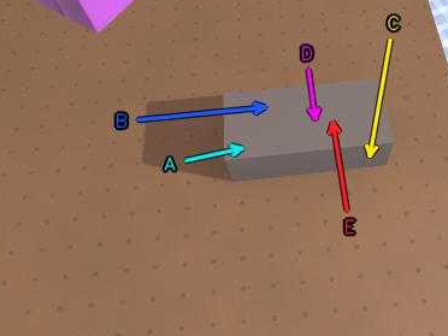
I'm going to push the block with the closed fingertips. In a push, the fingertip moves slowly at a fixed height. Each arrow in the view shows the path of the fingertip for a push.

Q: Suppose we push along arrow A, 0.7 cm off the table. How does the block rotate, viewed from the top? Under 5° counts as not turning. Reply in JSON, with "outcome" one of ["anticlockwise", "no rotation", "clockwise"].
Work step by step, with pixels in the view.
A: The push goes from (186, 160) to (241, 148).
In the view, it goes mostly right.
The center of mass is at (306, 130).
The push's line passes through the center of mass.
Pushing right, through the center of mass, slides it with almost no turn.
Answer: {"outcome": "no rotation"}
